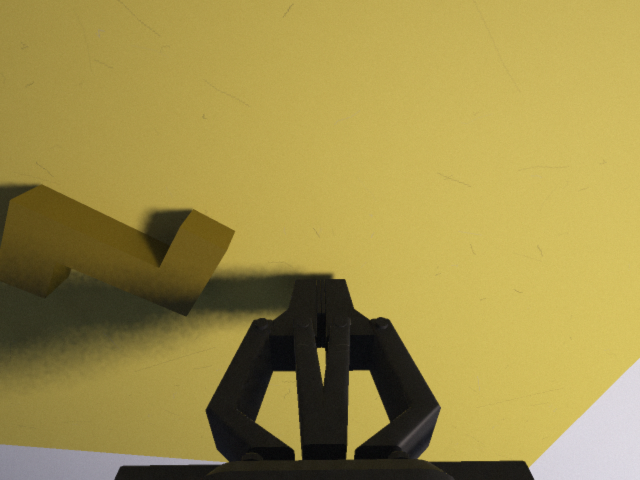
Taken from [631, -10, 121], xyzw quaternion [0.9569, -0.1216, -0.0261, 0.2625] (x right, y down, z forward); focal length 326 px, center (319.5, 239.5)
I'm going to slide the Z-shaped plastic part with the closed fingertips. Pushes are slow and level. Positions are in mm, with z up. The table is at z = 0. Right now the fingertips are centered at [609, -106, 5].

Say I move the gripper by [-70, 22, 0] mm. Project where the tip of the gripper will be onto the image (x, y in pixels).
[158, 291]

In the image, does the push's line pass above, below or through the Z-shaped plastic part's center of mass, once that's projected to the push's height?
Below it

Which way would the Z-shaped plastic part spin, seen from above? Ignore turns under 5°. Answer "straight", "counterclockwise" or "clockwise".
clockwise

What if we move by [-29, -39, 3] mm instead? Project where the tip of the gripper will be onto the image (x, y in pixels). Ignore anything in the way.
[285, 367]

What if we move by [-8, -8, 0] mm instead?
[309, 311]

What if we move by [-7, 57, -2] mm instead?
[265, 184]

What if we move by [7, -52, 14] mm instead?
[360, 390]
